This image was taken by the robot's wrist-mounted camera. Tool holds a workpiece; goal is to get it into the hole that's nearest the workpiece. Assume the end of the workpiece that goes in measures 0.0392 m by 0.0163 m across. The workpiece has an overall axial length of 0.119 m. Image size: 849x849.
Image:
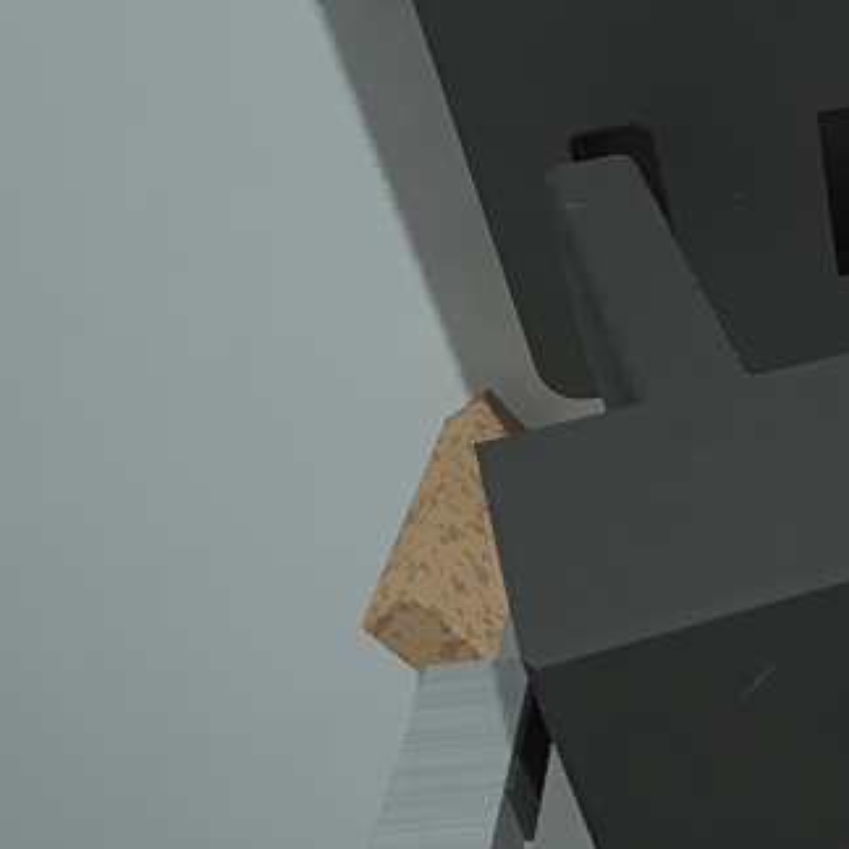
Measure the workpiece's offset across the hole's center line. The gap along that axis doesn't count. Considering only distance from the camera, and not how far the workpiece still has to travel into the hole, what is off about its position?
It is too close to the camera

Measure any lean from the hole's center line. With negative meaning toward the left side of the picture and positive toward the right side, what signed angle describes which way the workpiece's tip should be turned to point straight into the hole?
+17°

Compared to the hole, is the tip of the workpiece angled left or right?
Left.

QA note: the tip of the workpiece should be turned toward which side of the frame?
Right

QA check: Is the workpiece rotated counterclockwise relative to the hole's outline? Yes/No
No

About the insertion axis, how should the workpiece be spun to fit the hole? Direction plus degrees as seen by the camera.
CCW 3°

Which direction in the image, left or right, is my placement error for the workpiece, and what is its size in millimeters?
Left, 3 mm
